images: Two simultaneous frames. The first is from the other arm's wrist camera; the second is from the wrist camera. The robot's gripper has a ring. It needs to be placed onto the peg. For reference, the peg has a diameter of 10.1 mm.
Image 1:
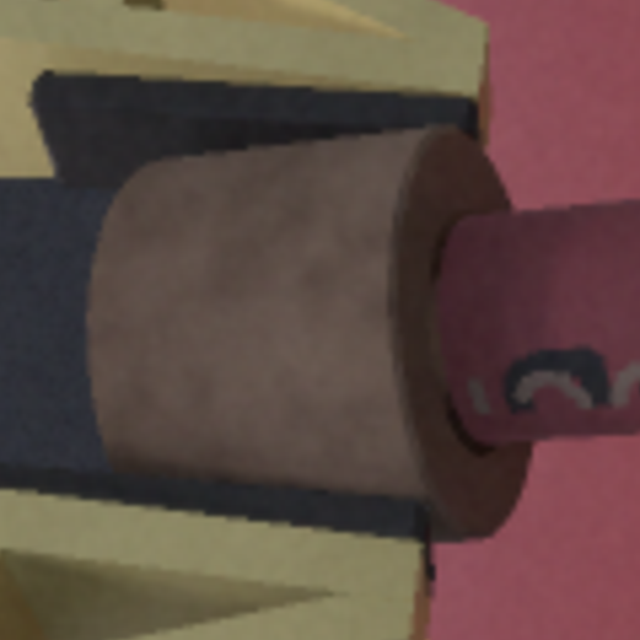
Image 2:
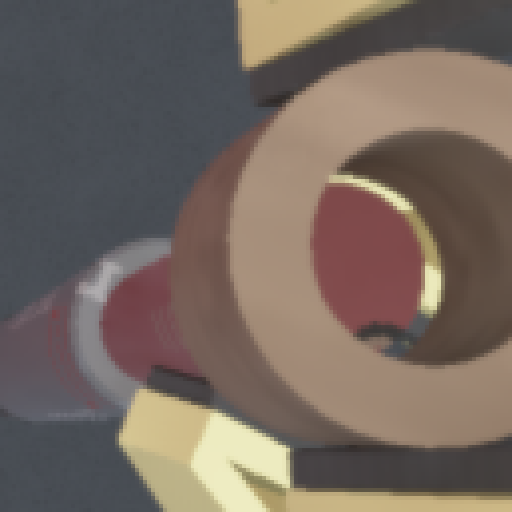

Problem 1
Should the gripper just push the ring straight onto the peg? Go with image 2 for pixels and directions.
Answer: Yes. It's lined up and straight, so guide it straight on.

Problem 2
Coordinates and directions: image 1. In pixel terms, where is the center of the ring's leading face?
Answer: (474, 332)

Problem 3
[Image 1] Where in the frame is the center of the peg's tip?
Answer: (479, 329)

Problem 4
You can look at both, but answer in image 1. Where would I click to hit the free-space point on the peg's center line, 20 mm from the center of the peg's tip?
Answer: (87, 362)

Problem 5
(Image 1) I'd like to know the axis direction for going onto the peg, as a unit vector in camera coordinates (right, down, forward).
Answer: [0.92, -0.08, -0.38]

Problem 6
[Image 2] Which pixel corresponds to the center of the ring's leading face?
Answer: (337, 275)

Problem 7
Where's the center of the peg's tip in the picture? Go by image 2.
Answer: (331, 271)

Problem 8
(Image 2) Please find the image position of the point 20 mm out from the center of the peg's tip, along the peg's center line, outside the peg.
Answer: (470, 226)

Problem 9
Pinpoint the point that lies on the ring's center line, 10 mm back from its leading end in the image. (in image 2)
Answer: (399, 256)

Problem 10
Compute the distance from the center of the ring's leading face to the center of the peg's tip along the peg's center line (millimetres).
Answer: 0.1

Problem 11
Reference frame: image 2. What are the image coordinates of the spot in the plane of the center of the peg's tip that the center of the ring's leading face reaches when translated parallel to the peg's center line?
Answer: (336, 275)

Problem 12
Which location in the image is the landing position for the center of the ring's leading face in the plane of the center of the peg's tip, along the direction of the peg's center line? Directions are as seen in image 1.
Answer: (477, 332)
